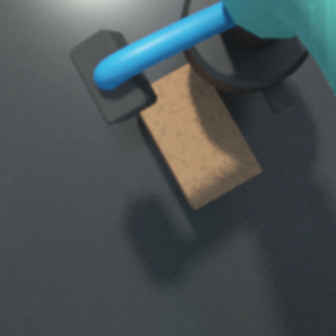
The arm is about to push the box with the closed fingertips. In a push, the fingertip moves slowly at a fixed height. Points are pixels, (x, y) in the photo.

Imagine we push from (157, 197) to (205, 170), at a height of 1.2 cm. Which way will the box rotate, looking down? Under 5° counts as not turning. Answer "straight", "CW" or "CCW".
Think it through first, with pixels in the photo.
In the photo, it goes mostly right.
The center of mass is at (193, 134).
The push's line passes below the center of mass.
Pushing right, below the center of mass, turns it counterclockwise.
Answer: CCW
